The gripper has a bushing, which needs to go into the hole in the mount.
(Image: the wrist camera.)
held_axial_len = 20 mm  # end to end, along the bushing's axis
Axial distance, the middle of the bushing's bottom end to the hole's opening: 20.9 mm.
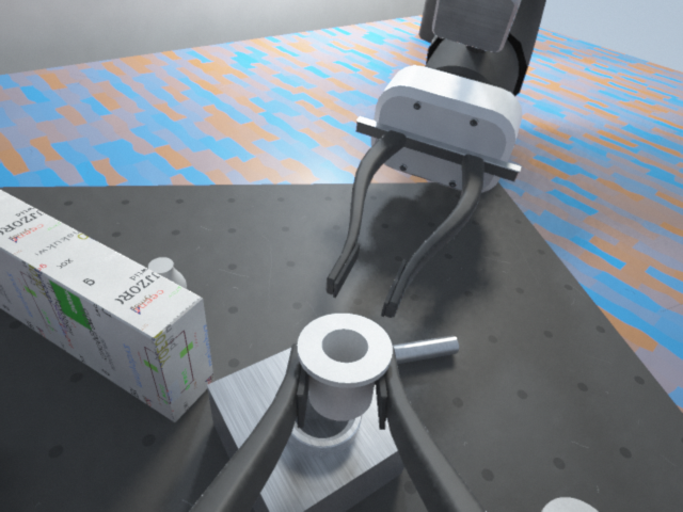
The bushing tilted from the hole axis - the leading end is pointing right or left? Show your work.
Leading end at (340, 393)
20 mm back along its center line: (344, 346)
If it were straight, that would be at (348, 352)
The difference has a component of 4.0 px left
At about 3.63 px/mm, that's 4.0 / 3.63 = 1.1 mm
Its top leans asin(1.1 / 20) = 3° that way, so its leading end points right
So: right
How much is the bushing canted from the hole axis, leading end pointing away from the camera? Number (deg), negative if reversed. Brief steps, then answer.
Leading end at (340, 393)
20 mm back along its center line: (344, 346)
If it were straight, that would be at (348, 352)
The difference has a component of 6.1 px away from the camera
At about 2.91 px/mm, that's 6.1 / 2.91 = 2.1 mm
Its top leans asin(2.1 / 20) = 6° that way, so its leading end points toward the camera
So: -6
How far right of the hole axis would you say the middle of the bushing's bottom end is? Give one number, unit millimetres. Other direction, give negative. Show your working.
Leading end at (340, 393), hole at (322, 408)
Gap along the axis ≈ 20.9 mm
Pushed straight in, it lands at (334, 428)
Its miss has a component of 14.9 px right
Scale that way ≈ 2.96 px/mm
Offset = 14.9 / 2.96 = 5.0 mm
So: 5.0
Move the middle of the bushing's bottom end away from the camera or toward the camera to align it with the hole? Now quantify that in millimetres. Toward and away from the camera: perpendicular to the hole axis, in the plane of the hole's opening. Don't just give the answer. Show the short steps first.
Leading end at (340, 393), hole at (322, 408)
Gap along the axis ≈ 20.9 mm
Pushed straight in, it lands at (334, 428)
Its miss has a component of 17.6 px toward the camera
Scale that way ≈ 2.72 px/mm
Offset = 17.6 / 2.72 = 6.5 mm
So: away, 6.5 mm
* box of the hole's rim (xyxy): [293, 383, 350, 435]
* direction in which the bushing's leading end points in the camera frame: [-0.07, 0.82, 0.57]
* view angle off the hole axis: 31°
